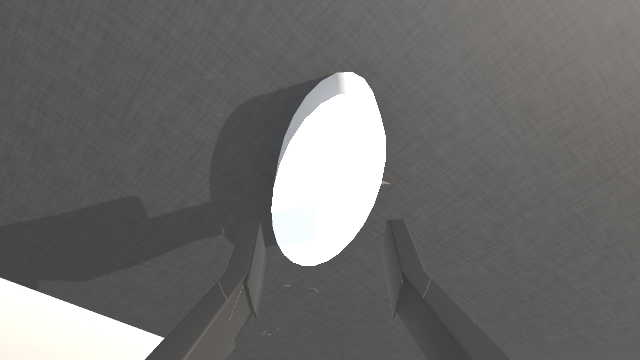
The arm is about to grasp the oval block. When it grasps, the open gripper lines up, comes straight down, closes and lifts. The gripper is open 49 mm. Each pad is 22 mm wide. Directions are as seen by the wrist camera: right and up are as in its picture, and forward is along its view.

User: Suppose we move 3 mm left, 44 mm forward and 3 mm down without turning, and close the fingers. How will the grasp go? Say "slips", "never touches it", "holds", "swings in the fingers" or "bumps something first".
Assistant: holds
